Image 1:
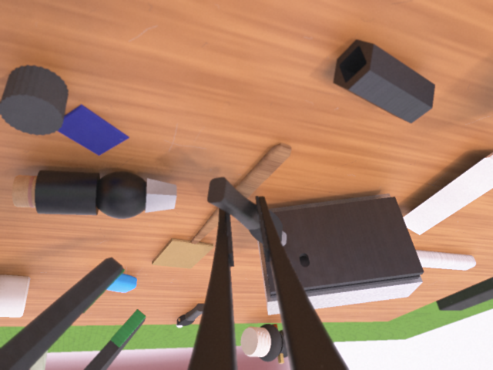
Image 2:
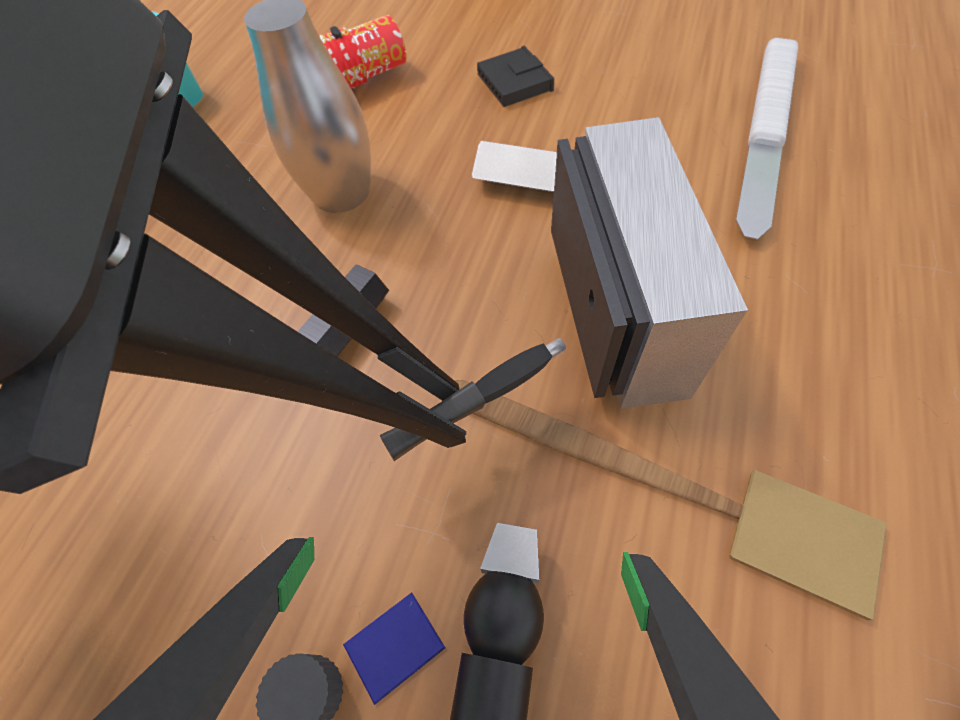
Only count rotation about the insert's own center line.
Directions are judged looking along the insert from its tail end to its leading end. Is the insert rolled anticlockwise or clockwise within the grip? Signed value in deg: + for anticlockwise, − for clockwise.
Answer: -14
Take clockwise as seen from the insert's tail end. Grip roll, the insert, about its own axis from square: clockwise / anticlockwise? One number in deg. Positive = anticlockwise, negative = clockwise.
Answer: -14
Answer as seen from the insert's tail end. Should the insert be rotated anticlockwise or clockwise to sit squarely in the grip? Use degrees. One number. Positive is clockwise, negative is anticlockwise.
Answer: -14
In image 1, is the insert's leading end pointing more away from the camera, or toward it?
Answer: Away
